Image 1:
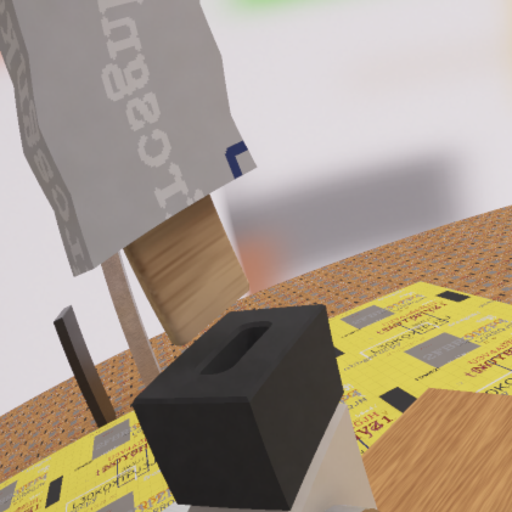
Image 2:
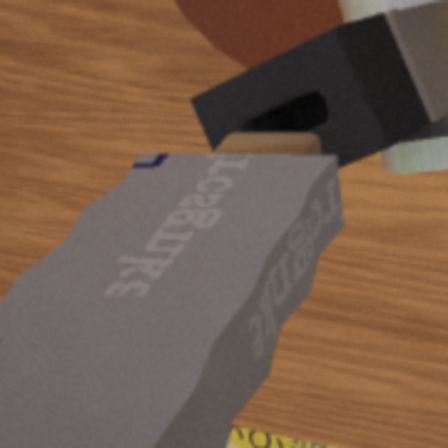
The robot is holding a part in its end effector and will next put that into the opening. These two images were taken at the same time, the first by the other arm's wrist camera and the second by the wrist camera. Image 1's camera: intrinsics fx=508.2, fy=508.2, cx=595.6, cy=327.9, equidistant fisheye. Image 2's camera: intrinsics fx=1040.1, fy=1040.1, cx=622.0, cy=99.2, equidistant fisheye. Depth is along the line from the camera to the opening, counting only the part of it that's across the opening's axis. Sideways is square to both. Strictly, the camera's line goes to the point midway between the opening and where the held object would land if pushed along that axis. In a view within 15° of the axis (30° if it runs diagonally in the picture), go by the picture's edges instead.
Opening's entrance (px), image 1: [235, 345]
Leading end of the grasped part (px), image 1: [213, 316]
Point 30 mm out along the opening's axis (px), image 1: [195, 73]
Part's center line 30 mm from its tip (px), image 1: [114, 65]
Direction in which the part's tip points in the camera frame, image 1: [0.18, 0.82, 0.54]
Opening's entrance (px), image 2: [282, 123]
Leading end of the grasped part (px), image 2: [274, 145]
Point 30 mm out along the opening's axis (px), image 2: [132, 192]
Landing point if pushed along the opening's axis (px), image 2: [290, 137]
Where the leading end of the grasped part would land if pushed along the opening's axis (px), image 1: [221, 346]

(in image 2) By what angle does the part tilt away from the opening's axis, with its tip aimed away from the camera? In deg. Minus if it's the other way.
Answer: 8

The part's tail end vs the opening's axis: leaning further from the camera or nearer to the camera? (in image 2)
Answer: Nearer

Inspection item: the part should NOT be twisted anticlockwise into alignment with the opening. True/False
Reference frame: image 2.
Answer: False

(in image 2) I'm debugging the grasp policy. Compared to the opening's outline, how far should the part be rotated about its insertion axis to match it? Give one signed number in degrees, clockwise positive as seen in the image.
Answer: -24°

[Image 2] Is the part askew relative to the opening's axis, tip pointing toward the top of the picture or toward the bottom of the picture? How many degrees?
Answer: Up, 12 degrees

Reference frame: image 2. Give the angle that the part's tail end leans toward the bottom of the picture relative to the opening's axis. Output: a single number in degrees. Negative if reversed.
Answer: 12

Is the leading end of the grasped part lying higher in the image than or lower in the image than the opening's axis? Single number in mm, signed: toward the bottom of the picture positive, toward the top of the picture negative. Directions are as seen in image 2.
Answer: 2

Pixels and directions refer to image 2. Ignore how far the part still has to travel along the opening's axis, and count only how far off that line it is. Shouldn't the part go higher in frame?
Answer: Yes
